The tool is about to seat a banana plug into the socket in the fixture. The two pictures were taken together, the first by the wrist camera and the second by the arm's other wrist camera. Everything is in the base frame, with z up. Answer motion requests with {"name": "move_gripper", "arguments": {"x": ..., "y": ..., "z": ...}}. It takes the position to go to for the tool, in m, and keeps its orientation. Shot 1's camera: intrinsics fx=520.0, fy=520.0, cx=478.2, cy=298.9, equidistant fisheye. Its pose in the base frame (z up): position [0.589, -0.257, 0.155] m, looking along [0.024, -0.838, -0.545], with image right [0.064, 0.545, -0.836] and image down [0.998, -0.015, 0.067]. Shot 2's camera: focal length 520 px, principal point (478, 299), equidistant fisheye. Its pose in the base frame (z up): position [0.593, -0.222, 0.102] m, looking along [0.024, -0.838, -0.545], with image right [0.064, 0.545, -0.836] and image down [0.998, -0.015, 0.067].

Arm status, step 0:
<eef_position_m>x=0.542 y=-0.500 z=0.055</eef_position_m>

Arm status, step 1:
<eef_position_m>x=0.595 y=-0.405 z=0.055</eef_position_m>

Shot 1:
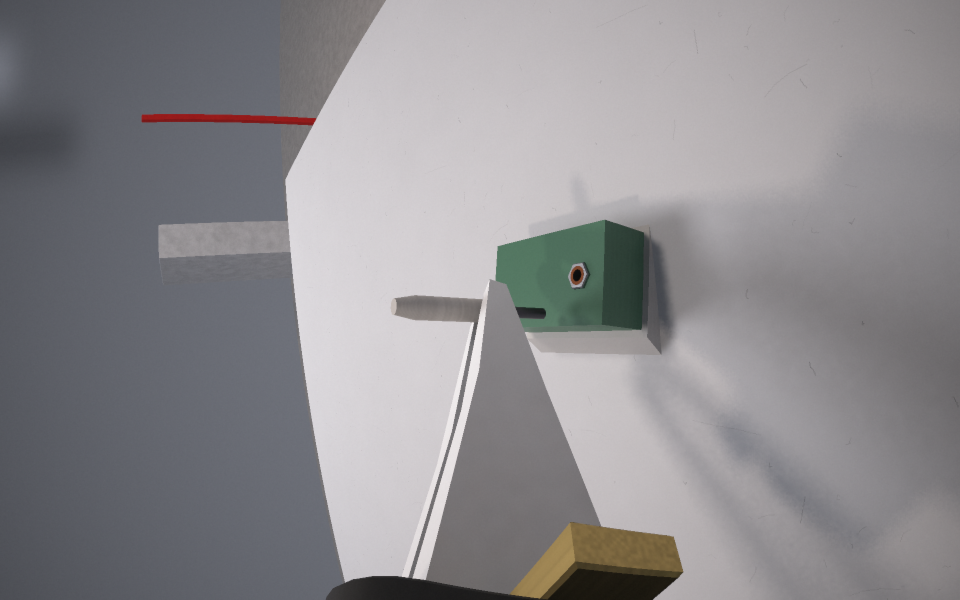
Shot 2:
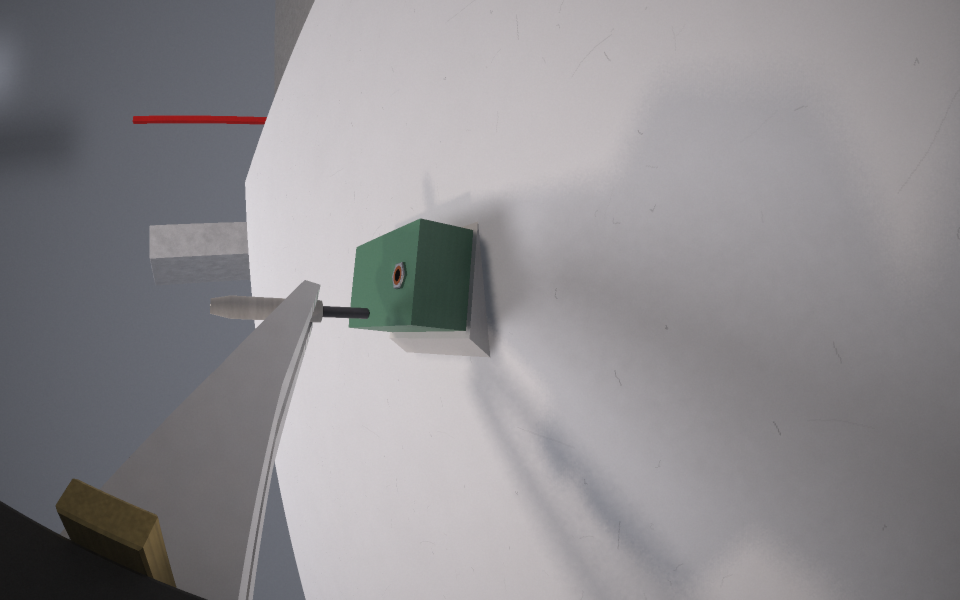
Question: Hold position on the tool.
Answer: {"name": "move_gripper", "arguments": {"x": 0.595, "y": -0.405, "z": 0.055}}
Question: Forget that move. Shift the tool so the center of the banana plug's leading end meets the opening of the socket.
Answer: {"name": "move_gripper", "arguments": {"x": 0.582, "y": -0.395, "z": 0.047}}
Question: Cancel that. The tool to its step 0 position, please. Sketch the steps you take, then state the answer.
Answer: Now at x=0.595 y=-0.405 z=0.055
Move by x=-0.053 y=-0.095 z=0.000
x: 0.595 - 0.053 = 0.542
y: -0.405 - 0.095 = -0.500
z: 0.055 + 0.000 = 0.055
So: {"name": "move_gripper", "arguments": {"x": 0.542, "y": -0.500, "z": 0.055}}
